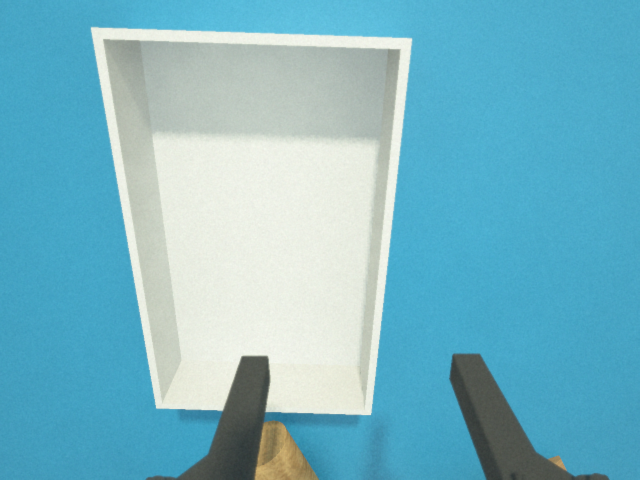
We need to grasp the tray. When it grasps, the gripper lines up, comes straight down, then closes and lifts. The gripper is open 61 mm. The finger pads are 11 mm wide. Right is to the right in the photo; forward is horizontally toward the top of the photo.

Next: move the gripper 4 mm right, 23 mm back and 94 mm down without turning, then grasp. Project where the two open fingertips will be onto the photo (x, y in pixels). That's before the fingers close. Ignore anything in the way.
(298, 284) and (408, 283)

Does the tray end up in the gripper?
Yes
